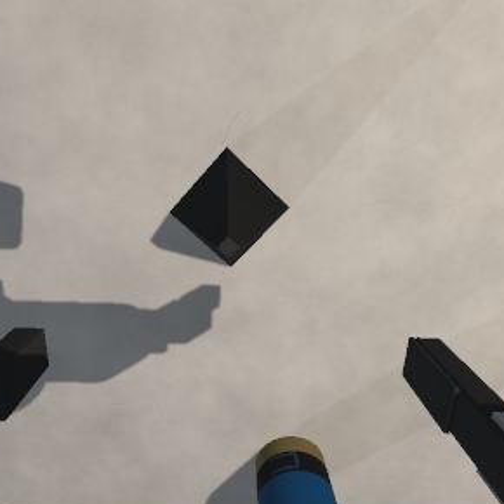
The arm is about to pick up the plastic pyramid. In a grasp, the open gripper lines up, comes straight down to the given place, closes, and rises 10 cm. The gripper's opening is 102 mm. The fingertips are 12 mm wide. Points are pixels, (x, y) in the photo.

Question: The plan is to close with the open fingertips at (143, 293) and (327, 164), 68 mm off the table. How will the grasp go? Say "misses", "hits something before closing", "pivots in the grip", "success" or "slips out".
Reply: success
